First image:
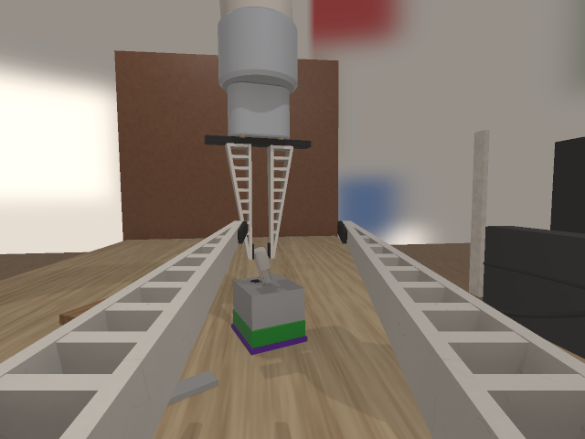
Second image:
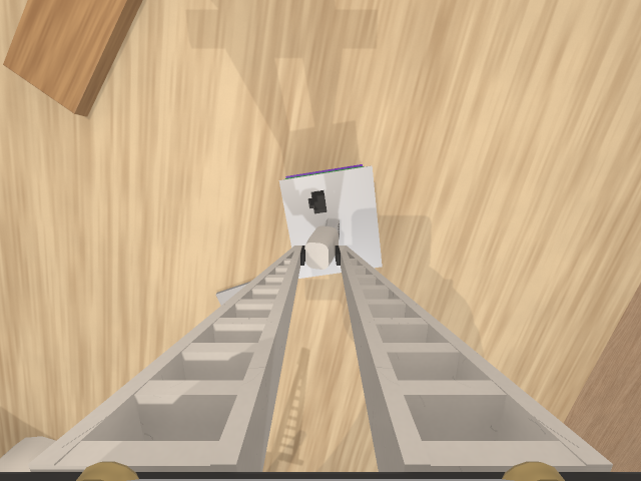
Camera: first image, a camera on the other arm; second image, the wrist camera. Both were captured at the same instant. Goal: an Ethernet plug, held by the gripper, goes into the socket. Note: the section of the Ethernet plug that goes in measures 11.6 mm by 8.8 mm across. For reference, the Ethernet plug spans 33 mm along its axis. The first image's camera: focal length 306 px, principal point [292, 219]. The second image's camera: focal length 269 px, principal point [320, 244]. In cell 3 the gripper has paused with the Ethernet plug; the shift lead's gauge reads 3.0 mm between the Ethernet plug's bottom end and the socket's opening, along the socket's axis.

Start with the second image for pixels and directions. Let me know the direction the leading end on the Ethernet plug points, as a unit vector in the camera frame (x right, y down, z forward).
[0.28, -0.43, 0.86]
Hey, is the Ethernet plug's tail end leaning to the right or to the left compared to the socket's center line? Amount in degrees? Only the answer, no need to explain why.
Left, 16.2°
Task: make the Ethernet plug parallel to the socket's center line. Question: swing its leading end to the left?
Yes
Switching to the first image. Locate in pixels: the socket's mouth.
[256, 280]
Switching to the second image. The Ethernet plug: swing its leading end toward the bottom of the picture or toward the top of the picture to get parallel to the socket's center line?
Down
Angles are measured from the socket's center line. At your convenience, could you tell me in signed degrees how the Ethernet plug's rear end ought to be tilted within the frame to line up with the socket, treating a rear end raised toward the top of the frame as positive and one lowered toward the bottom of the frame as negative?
+11.5°
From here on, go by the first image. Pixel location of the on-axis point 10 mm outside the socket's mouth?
[256, 271]
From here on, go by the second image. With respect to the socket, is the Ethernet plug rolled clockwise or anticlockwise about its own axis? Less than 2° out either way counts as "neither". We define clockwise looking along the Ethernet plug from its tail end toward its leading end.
Clockwise
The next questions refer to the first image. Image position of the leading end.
[267, 280]
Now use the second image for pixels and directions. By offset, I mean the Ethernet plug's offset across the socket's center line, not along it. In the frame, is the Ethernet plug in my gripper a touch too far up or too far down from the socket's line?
down
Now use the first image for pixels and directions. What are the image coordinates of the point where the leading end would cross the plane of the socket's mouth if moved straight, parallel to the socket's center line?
[267, 283]
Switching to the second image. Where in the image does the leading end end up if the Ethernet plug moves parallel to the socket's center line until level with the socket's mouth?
[333, 227]
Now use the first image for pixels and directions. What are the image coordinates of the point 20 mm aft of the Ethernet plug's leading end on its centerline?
[262, 262]
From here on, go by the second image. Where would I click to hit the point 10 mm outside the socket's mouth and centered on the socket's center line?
[318, 204]
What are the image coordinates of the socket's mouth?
[319, 202]
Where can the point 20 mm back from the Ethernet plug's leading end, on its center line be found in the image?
[324, 243]
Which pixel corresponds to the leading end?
[334, 228]
